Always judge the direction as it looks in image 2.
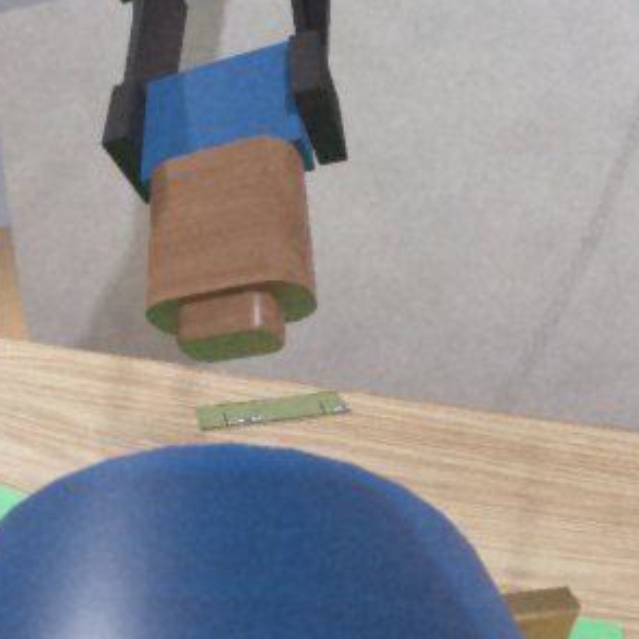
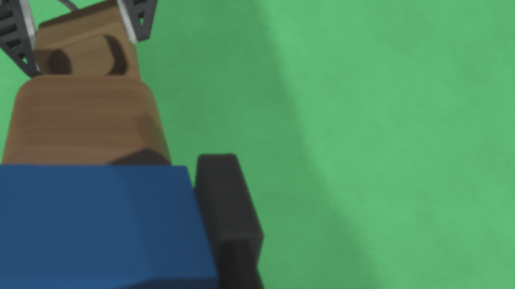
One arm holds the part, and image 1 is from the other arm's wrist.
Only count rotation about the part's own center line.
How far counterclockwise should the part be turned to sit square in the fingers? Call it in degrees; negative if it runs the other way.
1.7
